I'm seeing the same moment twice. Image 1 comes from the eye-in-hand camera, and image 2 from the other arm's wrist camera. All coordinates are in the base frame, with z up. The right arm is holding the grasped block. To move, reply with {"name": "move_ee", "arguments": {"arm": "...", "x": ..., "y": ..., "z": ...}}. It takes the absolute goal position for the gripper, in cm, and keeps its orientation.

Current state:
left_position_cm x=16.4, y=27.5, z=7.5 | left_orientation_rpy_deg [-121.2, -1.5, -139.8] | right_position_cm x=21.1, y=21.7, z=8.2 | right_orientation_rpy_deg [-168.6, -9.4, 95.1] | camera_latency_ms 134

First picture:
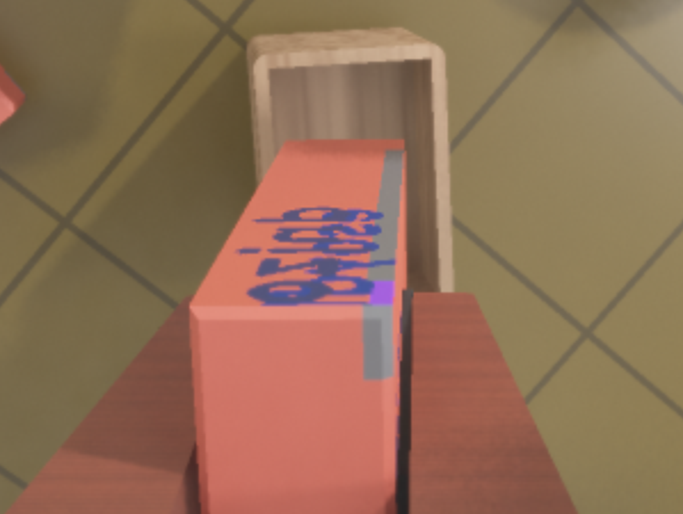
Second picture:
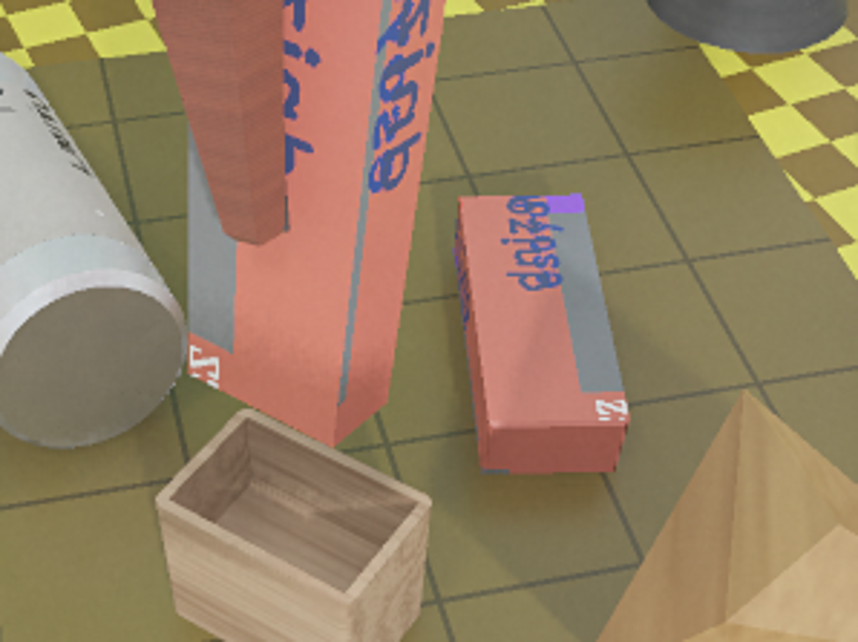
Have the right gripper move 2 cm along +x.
{"name": "move_ee", "arguments": {"arm": "right", "x": 23.1, "y": 21.7, "z": 8.2}}
